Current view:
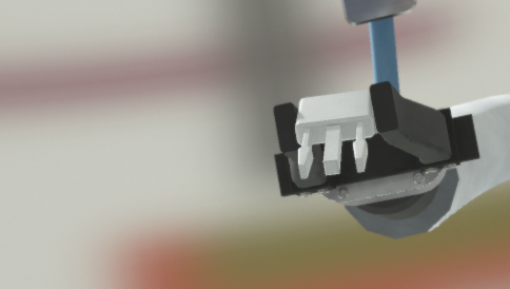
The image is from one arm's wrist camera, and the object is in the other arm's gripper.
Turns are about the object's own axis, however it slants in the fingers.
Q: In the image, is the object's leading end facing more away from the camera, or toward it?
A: Toward

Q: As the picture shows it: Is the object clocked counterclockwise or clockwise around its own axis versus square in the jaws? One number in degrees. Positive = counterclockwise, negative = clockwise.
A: -5

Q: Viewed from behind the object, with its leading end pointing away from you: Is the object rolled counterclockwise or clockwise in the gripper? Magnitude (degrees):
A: Counterclockwise, 5°

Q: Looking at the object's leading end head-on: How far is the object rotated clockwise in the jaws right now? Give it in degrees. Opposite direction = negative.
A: 5
